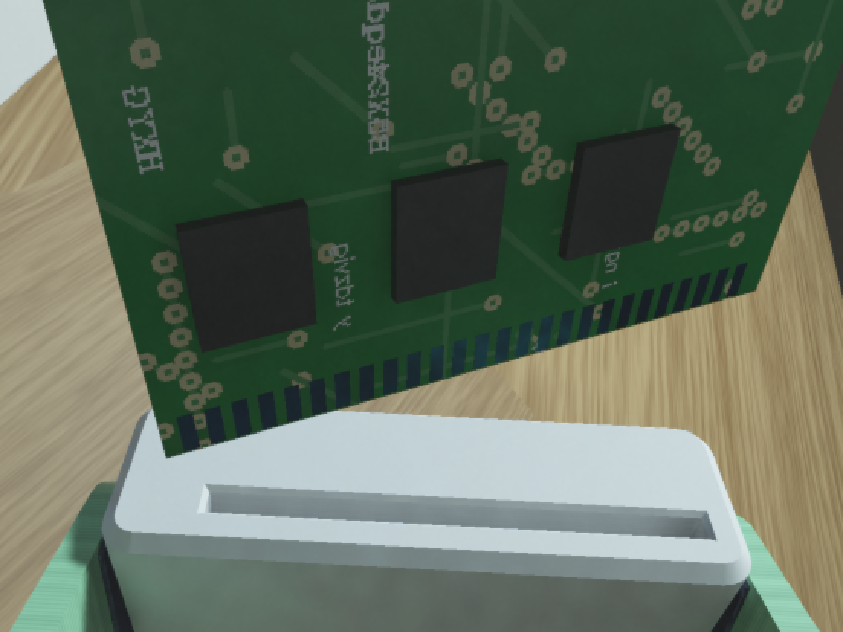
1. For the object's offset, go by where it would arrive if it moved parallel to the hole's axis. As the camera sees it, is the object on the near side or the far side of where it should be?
the near side
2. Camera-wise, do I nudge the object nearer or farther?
farther
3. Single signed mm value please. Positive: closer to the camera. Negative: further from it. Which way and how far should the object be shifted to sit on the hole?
-4.6
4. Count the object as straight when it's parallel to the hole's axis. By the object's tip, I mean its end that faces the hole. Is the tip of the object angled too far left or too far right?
Too far right
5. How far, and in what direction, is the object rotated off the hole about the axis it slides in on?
24 degrees counterclockwise
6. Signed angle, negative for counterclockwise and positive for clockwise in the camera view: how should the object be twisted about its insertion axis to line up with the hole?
24°
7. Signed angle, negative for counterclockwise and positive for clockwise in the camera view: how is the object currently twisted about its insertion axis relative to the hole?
-24°
